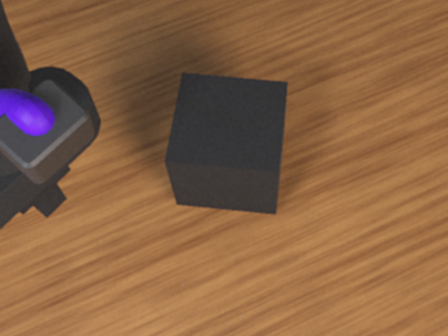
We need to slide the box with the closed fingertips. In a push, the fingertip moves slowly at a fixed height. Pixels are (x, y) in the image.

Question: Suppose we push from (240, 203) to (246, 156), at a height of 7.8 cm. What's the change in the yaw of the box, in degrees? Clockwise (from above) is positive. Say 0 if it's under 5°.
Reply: -11
